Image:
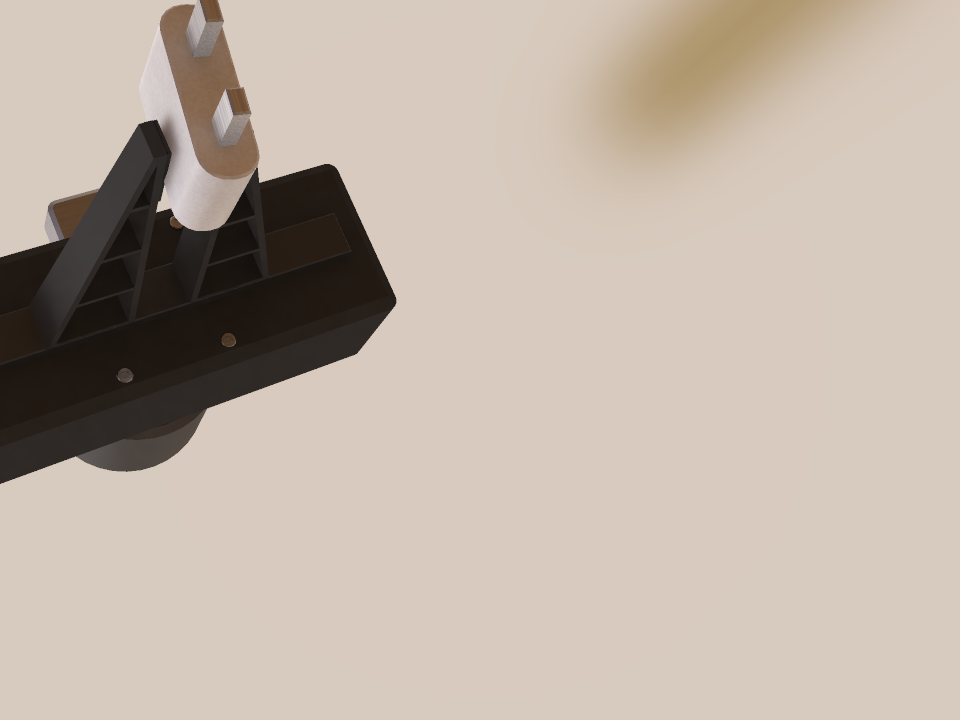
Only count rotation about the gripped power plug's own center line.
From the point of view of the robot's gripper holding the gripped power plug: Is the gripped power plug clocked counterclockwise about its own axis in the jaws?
Yes
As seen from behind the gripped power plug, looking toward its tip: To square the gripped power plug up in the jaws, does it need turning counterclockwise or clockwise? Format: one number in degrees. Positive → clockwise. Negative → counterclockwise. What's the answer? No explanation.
7.2
